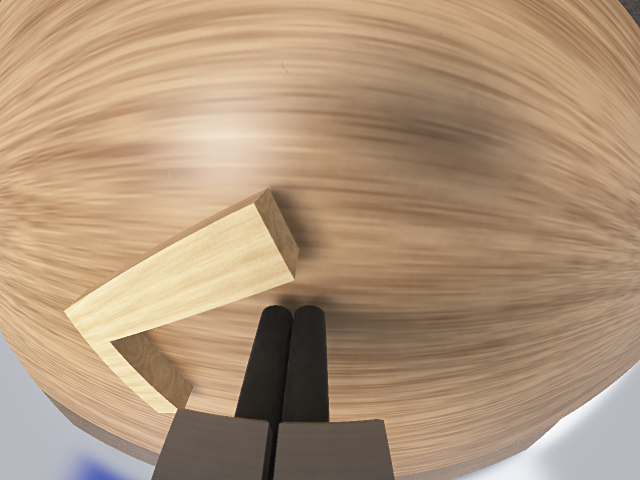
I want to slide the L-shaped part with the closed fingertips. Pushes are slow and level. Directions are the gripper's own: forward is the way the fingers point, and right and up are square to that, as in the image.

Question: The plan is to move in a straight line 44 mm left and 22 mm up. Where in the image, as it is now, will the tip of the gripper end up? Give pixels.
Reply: [174, 274]

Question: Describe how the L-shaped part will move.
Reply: It slides, and turns counterclockwise by about 20° (seen from above).

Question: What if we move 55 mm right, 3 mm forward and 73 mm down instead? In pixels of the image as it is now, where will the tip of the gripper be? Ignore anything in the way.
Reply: [399, 406]

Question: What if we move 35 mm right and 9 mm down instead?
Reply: [382, 340]

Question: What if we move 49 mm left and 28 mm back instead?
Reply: [150, 367]

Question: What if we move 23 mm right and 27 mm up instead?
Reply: [358, 262]

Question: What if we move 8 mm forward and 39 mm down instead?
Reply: [301, 373]
